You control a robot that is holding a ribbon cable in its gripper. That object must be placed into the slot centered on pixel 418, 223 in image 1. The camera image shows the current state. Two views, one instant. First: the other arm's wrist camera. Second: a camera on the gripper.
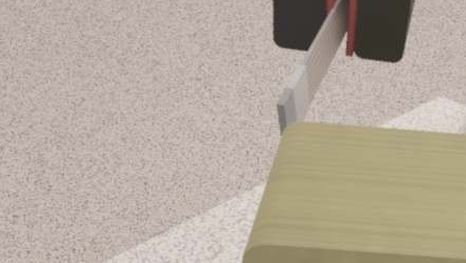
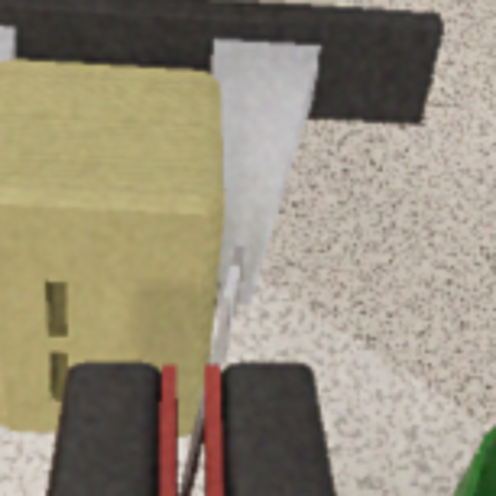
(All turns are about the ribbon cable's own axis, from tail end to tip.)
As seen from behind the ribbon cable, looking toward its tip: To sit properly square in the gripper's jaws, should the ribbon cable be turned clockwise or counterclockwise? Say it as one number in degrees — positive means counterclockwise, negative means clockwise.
5
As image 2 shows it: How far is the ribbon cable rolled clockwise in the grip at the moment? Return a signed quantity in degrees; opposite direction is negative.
5
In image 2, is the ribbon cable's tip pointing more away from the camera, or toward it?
away
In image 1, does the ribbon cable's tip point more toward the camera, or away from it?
toward
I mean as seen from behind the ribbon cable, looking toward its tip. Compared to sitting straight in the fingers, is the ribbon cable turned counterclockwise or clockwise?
clockwise
